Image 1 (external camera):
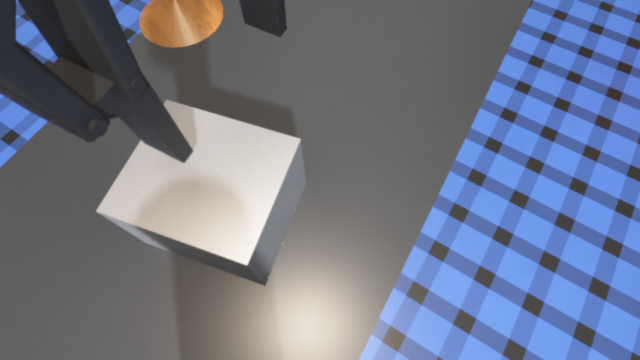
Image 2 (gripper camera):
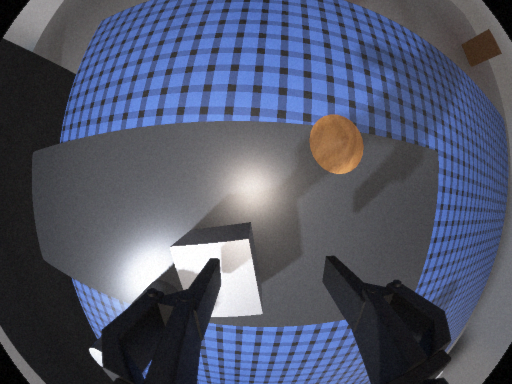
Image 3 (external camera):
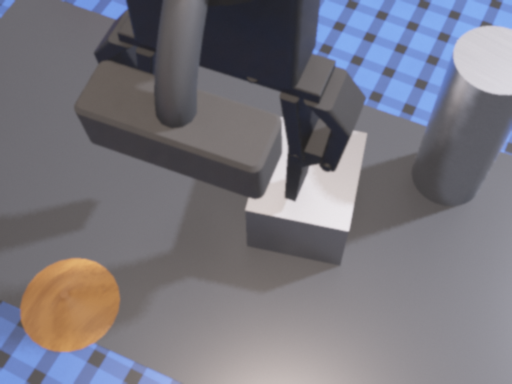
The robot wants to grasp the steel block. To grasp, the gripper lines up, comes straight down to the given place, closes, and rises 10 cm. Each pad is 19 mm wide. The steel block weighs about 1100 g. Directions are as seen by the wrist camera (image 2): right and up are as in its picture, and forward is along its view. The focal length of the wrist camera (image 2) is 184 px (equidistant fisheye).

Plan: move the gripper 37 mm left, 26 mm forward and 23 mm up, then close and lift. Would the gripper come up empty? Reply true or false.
true

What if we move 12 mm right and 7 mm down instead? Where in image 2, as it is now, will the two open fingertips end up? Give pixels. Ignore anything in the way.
(240, 282) and (339, 277)

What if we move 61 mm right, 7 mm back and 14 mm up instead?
(324, 252) and (403, 241)
